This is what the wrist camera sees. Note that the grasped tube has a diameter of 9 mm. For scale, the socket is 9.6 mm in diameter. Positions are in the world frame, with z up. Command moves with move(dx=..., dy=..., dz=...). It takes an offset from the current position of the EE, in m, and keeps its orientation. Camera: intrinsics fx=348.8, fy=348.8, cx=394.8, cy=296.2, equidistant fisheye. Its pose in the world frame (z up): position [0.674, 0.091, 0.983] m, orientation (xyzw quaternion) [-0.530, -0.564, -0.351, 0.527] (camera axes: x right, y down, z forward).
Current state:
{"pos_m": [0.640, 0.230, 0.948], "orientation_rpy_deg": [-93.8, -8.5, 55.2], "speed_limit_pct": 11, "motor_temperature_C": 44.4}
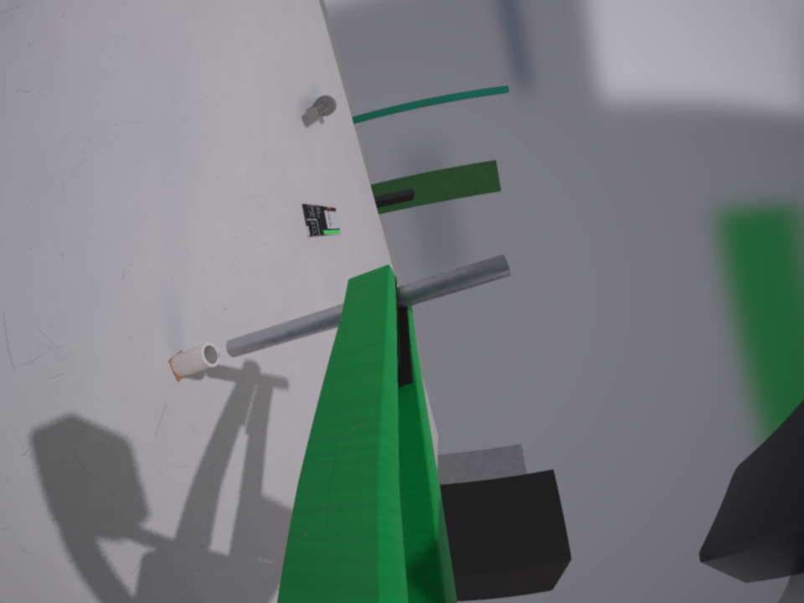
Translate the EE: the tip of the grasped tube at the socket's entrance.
move(dx=0.002, dy=-0.003, dz=-0.012)
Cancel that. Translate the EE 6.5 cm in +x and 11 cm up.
move(dx=0.065, dy=0.000, dz=0.110)
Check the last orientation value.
[-93.8, -8.5, 55.2]
